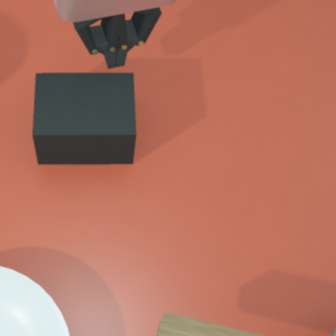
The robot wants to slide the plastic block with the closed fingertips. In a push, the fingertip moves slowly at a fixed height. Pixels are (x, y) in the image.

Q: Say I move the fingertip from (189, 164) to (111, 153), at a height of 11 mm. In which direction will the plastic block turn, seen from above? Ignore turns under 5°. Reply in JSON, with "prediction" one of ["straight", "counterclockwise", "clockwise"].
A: {"prediction": "clockwise"}
